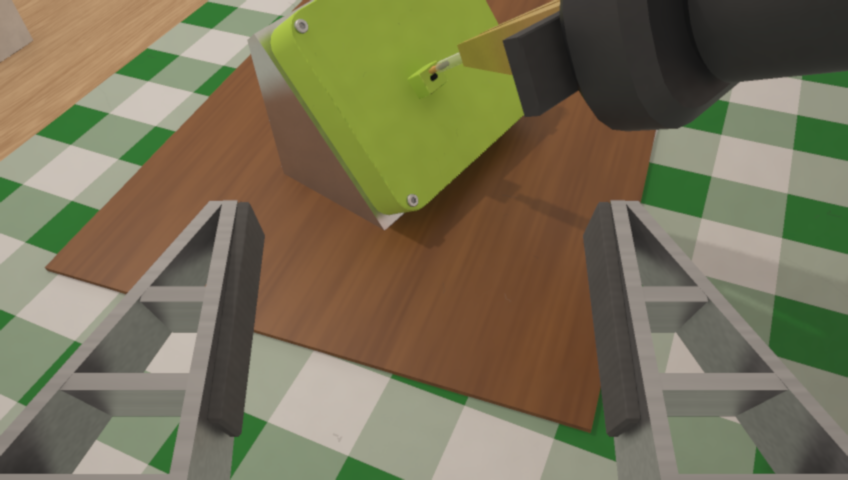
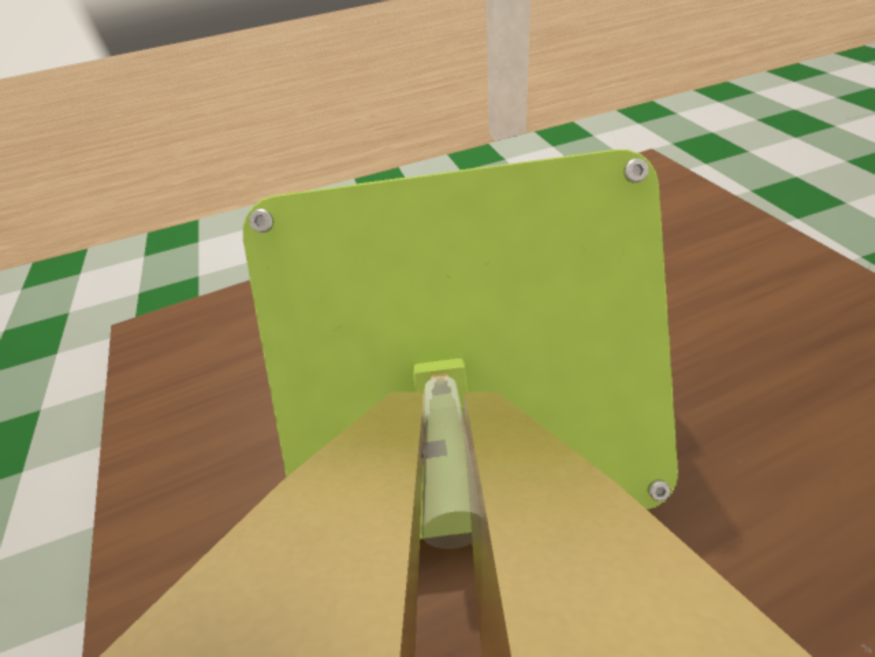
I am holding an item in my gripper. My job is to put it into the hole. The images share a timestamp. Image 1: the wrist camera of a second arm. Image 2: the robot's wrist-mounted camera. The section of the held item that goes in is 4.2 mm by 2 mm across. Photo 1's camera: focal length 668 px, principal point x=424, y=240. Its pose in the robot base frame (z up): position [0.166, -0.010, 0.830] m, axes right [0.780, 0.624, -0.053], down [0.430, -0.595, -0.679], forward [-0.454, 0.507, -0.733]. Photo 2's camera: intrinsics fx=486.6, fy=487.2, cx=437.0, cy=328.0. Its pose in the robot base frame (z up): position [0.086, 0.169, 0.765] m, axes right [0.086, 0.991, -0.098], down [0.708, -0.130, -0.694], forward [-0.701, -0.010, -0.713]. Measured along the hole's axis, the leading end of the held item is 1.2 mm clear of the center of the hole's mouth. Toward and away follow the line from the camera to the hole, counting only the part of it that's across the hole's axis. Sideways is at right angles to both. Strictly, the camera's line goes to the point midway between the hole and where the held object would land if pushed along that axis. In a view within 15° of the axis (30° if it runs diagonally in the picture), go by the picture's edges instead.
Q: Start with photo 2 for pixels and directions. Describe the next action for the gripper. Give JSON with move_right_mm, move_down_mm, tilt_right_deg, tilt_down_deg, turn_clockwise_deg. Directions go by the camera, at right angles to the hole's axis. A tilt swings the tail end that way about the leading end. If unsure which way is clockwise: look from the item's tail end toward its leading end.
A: {"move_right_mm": 0.5, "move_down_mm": 2.7, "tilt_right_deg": -1, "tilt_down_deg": -1, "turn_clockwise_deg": 2}

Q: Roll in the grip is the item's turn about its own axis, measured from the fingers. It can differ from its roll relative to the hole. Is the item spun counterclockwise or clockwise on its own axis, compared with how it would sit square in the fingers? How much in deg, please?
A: counterclockwise, 9 degrees
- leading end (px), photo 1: x=432, y=70
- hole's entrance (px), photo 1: x=434, y=77
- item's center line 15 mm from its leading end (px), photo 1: x=456, y=59
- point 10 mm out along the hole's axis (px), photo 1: x=449, y=70
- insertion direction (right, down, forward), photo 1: [-0.59, 0.07, 0.81]
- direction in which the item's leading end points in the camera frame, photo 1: [-0.60, 0.07, 0.80]
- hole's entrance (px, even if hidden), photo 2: x=441, y=389
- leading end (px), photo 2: x=439, y=378
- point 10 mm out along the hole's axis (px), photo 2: x=442, y=402
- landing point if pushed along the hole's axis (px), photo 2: x=439, y=377
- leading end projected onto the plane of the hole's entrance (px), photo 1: x=430, y=71

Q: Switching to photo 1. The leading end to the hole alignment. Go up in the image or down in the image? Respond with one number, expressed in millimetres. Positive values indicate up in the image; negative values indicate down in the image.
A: -2.7
